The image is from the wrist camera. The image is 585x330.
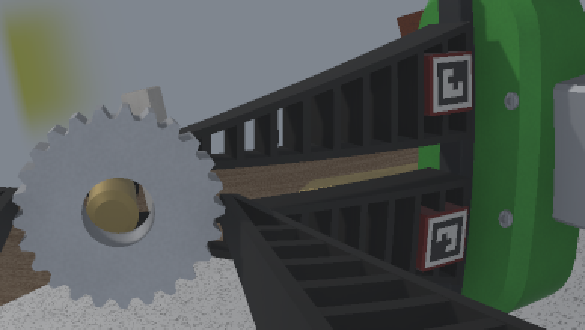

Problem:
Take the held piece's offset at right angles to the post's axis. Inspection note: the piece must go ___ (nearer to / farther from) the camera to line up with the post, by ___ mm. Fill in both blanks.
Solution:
Farther from, 5 mm
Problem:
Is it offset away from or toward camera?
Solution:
Toward
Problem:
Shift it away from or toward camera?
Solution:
Away
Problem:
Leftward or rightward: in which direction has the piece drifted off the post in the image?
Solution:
Rightward
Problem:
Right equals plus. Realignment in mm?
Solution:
-1 mm
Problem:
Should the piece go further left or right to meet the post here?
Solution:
left
